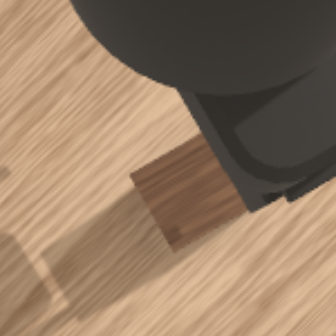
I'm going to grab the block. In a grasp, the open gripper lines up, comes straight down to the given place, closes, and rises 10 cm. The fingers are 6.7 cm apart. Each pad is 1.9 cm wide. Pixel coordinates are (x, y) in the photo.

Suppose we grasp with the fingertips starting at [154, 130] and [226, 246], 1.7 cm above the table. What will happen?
It's held firmly, and lifts cleanly.
